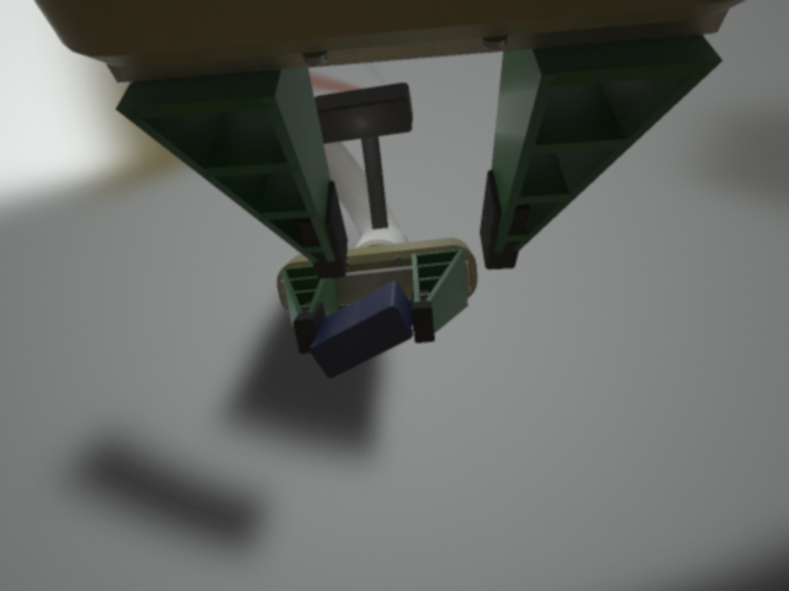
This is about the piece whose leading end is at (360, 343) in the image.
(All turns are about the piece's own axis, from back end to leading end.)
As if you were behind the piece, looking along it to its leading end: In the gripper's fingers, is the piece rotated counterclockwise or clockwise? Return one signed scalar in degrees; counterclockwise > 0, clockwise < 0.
-23

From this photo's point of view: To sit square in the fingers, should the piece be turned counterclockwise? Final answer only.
no

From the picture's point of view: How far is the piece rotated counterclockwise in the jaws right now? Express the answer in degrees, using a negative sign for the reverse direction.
23

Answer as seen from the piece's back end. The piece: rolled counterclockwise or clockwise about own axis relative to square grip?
clockwise
